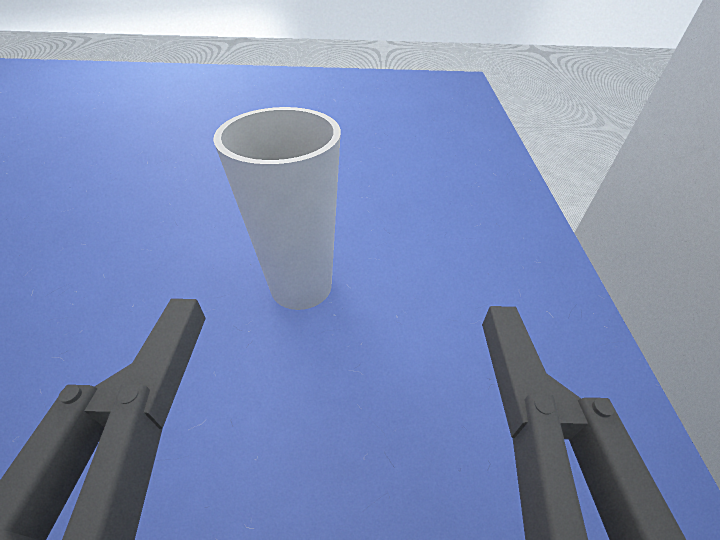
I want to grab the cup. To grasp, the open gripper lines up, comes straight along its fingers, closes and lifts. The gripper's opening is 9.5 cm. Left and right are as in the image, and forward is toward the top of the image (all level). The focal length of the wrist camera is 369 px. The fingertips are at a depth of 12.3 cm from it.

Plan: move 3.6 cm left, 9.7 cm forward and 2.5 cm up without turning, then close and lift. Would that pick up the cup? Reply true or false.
false

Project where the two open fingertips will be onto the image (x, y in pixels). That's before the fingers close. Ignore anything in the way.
(170, 111) and (372, 116)

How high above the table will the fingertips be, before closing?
12.5 cm

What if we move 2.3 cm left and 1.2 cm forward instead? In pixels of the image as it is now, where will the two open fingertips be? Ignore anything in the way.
(147, 282) and (413, 288)

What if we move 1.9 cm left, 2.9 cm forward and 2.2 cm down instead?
(193, 288) and (413, 293)
